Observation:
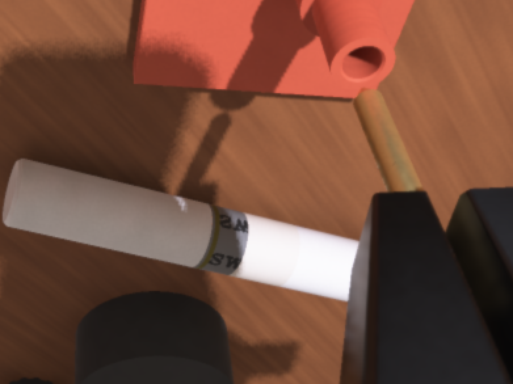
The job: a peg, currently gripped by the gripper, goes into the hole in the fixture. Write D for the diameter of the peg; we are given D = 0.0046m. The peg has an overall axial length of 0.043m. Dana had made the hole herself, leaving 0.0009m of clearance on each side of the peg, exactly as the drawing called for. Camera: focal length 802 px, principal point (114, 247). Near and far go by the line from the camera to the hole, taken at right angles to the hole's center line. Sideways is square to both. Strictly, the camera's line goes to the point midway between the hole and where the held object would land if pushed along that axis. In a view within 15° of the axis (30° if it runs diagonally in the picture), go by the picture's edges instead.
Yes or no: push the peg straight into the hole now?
No. Tilt the peg's tail end 2.2 degrees left, pivoting on its leading end. Shift the peg 1.2 mm right and 2.4 mm toward the camera. Then guide it straight in.
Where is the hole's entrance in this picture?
(362, 64)
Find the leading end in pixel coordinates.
(363, 90)
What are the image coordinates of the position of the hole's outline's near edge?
(357, 49)
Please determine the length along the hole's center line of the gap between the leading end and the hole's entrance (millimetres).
3.2 mm
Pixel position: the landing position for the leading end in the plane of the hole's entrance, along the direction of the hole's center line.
(359, 78)
